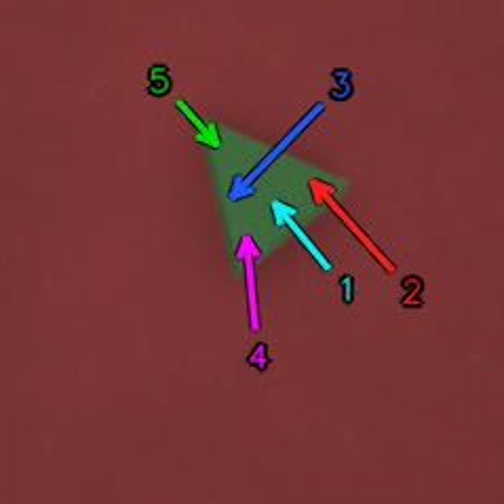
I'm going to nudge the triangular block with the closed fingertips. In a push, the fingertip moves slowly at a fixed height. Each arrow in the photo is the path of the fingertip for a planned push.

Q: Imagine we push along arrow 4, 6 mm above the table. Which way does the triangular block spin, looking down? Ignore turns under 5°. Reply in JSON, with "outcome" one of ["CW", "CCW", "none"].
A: {"outcome": "CW"}

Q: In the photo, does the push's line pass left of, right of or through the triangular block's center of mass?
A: Left of it

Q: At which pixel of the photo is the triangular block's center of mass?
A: (260, 191)

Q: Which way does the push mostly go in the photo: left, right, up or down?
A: up
